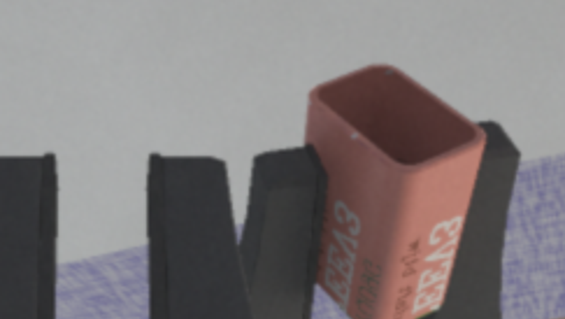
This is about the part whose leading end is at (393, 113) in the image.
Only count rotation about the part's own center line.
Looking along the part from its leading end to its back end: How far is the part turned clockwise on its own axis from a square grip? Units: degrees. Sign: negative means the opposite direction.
-19.8
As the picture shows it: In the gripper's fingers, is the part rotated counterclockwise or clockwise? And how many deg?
counterclockwise, 19.8°
